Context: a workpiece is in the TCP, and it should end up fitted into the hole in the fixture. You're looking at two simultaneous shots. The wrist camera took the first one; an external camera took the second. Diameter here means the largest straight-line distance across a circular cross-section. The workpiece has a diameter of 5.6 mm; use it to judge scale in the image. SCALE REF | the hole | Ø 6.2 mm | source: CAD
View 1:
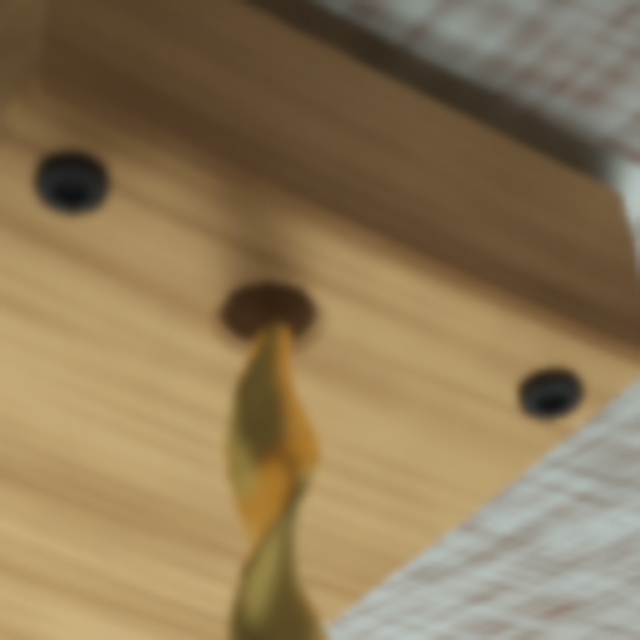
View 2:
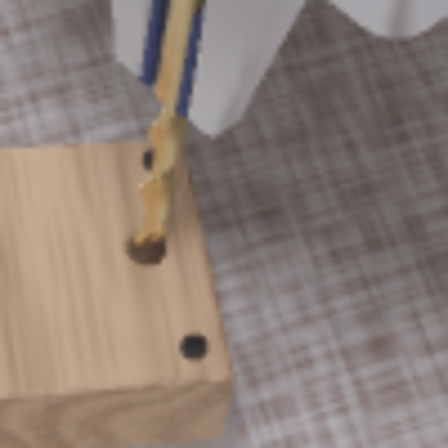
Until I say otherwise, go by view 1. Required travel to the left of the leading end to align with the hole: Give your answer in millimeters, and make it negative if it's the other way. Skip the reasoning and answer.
0
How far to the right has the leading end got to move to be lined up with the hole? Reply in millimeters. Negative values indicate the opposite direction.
0
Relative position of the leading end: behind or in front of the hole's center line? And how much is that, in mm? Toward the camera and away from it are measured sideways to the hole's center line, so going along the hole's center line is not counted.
0 mm
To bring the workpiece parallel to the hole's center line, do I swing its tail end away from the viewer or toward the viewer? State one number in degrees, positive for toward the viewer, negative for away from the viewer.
0
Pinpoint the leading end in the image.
[269, 350]
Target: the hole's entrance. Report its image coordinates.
[268, 320]
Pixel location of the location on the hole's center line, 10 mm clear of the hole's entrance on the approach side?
[272, 443]
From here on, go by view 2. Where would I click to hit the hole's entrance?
[146, 247]
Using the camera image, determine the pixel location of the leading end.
[149, 236]
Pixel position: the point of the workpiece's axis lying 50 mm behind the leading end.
[187, 18]
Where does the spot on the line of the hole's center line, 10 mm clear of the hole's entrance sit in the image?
[153, 207]
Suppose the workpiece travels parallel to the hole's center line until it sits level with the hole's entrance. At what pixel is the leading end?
[147, 246]
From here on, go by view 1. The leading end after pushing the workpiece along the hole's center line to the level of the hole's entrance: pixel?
[268, 318]
